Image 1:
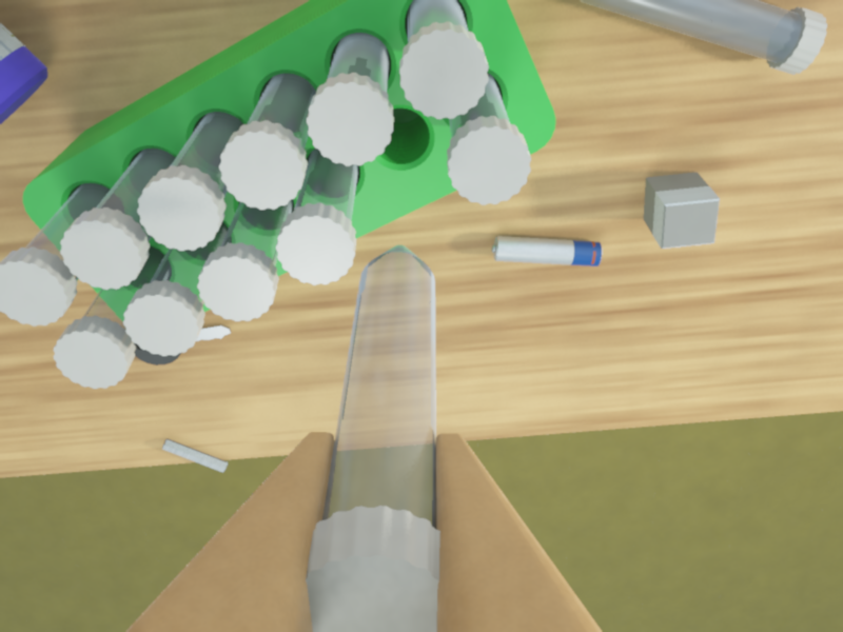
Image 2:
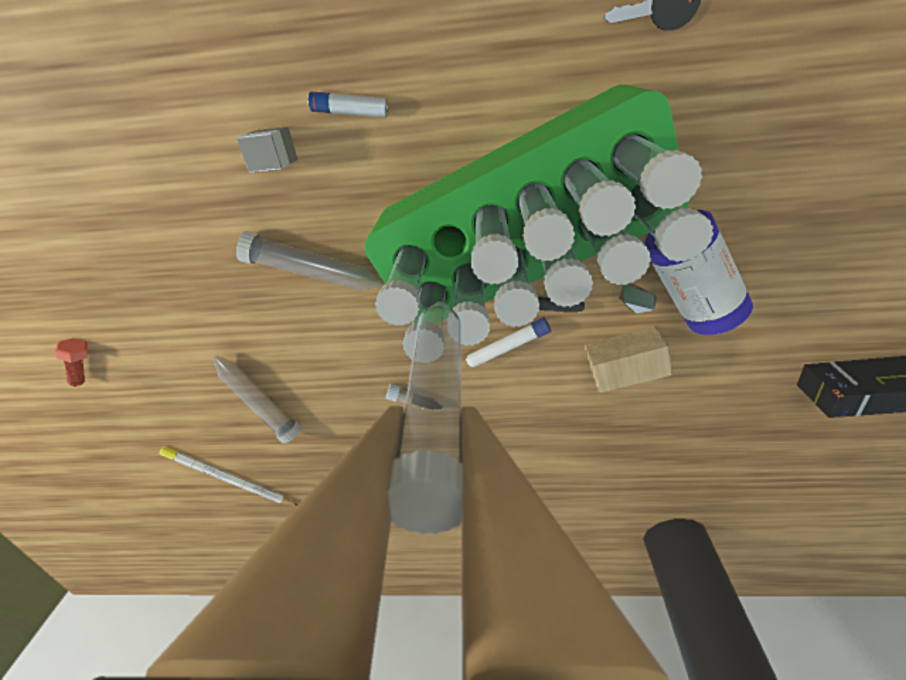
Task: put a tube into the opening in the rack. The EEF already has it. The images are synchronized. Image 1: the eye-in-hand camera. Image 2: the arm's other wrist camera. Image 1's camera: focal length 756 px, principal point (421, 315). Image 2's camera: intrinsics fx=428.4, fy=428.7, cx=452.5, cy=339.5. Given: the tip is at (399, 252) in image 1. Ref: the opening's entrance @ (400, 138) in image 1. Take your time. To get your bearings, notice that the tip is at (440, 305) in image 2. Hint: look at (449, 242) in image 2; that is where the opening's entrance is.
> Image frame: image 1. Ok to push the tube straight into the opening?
No. Move the tube 1.2 mm closer to the camera. Then slide it straight in.
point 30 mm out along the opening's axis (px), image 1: (400, 174)
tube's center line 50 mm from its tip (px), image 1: (390, 382)
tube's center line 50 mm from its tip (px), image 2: (435, 379)
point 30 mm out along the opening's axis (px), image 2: (446, 264)
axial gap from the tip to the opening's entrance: 75.4 mm
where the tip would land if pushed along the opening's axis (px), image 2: (449, 240)
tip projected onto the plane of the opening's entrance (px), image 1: (401, 142)
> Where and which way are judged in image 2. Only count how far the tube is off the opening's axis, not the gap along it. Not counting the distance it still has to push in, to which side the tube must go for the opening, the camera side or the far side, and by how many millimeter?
To the far side, 1.2 mm.
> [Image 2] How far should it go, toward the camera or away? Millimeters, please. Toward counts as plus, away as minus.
-1.2 mm
